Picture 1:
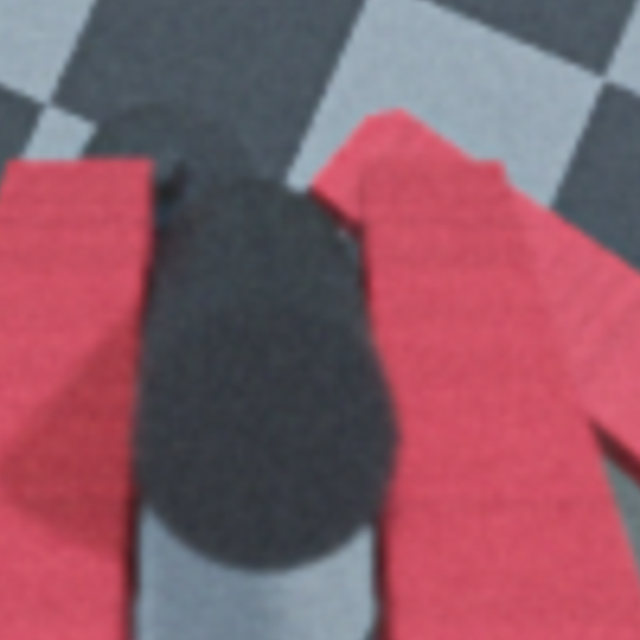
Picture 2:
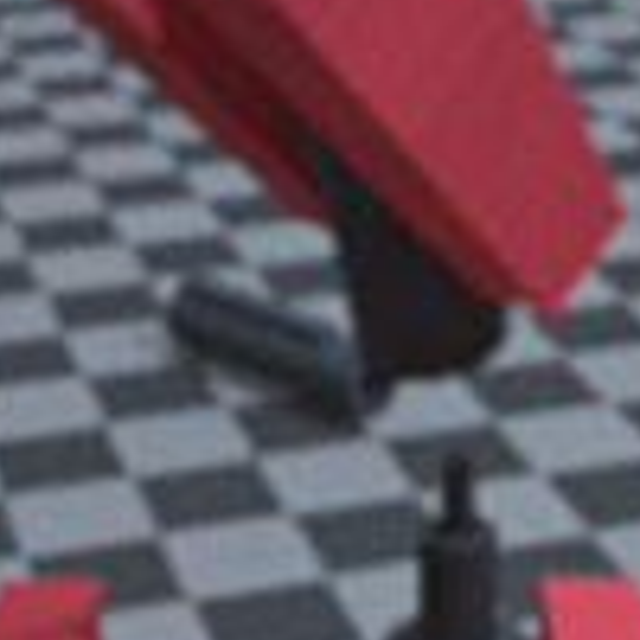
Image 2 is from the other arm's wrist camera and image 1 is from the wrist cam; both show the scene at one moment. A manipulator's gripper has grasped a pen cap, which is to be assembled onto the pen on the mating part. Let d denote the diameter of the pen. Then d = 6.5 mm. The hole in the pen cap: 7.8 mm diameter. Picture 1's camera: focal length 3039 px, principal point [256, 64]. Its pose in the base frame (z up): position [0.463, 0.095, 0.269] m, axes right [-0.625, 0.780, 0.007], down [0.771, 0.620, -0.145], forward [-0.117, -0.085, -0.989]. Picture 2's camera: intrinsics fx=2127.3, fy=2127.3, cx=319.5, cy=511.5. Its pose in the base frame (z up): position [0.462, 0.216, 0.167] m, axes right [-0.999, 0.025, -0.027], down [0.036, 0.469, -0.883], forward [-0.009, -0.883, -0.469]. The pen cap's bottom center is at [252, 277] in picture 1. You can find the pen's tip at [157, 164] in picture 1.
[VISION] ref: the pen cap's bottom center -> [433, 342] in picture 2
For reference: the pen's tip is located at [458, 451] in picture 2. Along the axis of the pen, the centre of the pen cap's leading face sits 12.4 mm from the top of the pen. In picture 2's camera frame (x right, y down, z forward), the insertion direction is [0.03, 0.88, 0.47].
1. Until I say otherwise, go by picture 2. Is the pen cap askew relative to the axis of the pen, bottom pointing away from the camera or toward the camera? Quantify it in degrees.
away, 9 degrees
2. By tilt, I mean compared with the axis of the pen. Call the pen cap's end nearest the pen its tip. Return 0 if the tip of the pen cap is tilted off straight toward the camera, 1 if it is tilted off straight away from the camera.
1
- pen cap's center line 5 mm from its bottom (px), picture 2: [421, 277]
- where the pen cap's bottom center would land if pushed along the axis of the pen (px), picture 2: [433, 509]
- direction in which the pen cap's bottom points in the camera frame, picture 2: [0.19, 0.79, 0.58]
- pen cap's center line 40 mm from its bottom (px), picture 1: [264, 423]
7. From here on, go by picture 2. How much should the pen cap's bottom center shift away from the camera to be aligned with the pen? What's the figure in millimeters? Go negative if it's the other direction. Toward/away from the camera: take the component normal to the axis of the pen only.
+8.8
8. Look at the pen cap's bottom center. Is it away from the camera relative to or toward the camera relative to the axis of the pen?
toward
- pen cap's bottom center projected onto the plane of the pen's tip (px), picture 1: [251, 293]
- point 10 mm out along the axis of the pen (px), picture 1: [152, 143]
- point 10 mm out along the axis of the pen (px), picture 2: [458, 323]
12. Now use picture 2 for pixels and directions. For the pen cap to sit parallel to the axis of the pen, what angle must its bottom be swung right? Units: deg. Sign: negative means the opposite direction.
-9
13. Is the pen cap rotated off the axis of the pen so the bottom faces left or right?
right
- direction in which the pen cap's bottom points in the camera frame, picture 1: [-0.01, -0.07, 1.00]
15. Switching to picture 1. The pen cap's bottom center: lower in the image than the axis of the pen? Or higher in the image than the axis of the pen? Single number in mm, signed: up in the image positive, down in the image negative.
-7.3
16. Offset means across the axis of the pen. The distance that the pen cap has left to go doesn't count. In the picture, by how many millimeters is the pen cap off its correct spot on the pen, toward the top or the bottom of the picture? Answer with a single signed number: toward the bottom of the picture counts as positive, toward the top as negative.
+7.3 mm
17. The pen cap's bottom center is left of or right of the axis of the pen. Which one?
right
